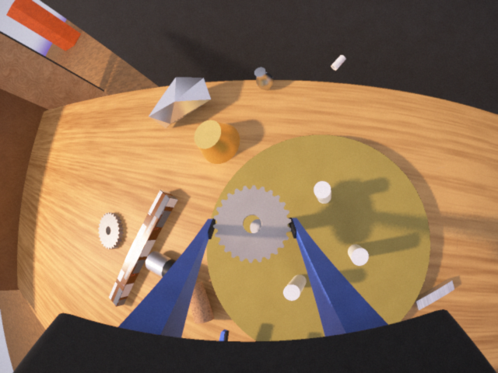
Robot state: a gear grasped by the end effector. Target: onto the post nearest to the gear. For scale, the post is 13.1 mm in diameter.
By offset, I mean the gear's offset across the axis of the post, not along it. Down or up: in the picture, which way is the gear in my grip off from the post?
up
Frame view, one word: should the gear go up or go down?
down
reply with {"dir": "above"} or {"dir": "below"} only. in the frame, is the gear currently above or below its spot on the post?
{"dir": "above"}
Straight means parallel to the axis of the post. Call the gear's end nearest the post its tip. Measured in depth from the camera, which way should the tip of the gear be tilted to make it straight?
Toward the camera
